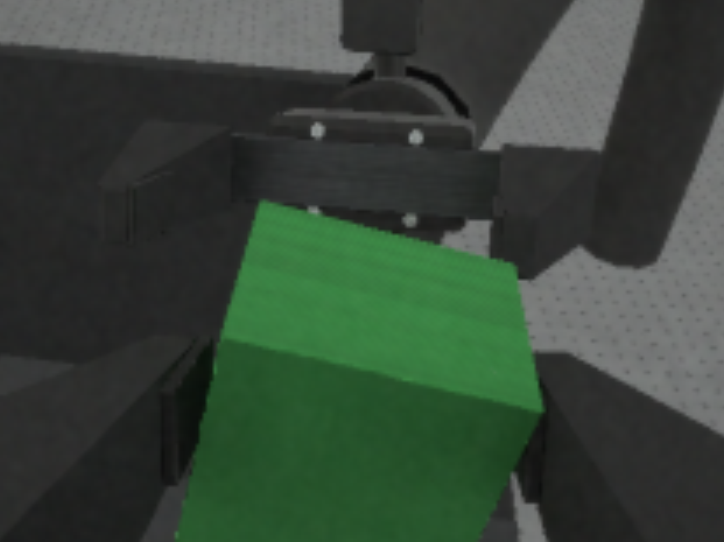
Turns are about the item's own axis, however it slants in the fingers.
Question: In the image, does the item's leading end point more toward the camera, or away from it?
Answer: Away

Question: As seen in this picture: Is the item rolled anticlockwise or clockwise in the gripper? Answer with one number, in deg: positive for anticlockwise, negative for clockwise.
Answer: -14

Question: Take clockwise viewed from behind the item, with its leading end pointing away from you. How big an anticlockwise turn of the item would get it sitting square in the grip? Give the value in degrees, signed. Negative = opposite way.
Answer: 14
